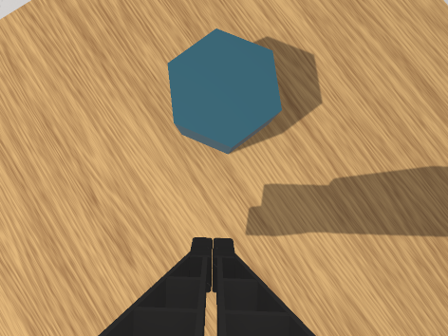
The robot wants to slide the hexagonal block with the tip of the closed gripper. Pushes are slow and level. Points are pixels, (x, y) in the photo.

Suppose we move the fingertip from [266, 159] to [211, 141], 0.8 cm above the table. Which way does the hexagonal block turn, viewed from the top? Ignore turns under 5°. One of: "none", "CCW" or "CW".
CW

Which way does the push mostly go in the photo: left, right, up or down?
left
